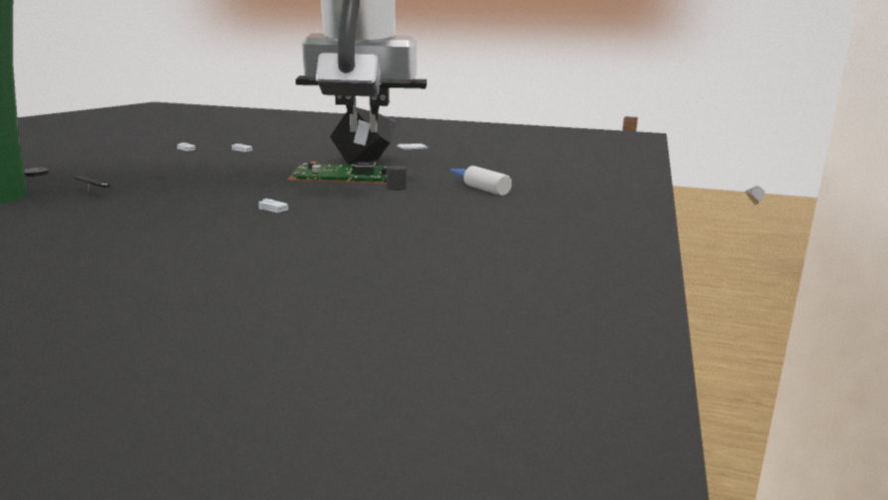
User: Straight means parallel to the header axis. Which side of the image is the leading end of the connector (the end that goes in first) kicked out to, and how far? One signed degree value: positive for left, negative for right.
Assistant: 16°
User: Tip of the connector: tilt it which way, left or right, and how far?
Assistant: 16° to the right
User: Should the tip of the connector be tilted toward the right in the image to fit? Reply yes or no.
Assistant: yes
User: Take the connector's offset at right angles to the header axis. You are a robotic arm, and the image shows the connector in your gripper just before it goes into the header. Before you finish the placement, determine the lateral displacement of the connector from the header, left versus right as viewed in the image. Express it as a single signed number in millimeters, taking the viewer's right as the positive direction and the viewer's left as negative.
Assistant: -3.6 mm
